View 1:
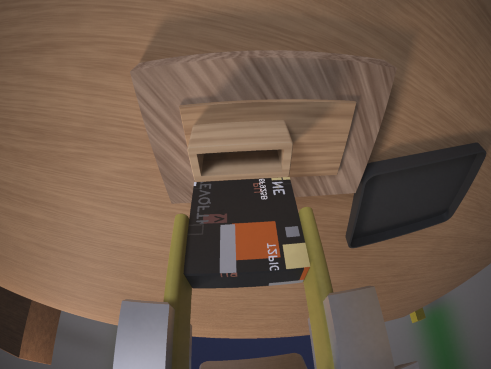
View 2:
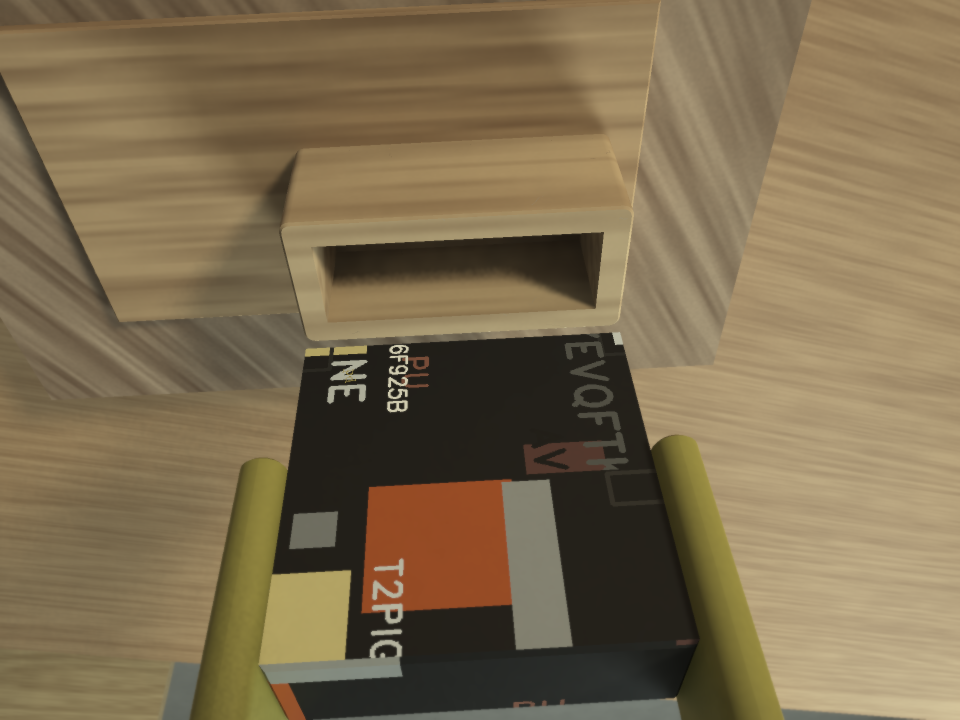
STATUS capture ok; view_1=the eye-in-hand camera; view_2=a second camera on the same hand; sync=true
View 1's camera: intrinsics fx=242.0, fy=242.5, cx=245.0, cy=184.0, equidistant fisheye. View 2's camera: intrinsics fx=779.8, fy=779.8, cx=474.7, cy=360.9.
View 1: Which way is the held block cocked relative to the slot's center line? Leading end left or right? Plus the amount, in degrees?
0°

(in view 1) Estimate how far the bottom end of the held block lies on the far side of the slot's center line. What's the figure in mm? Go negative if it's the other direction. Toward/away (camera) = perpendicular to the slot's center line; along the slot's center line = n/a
-1

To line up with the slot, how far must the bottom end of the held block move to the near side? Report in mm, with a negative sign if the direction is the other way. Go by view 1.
-1
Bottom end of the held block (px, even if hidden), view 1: (242, 189)
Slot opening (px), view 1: (241, 163)
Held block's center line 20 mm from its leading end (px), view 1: (244, 224)
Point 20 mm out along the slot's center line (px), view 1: (242, 190)
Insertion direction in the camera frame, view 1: [-0.05, -0.71, 0.70]
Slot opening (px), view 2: (459, 279)
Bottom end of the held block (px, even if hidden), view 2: (465, 372)
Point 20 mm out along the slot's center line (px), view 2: (464, 367)
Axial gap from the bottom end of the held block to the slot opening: 20 mm
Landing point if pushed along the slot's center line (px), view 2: (460, 283)
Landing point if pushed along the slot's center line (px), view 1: (240, 161)

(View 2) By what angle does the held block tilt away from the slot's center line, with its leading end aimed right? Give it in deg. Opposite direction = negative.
0
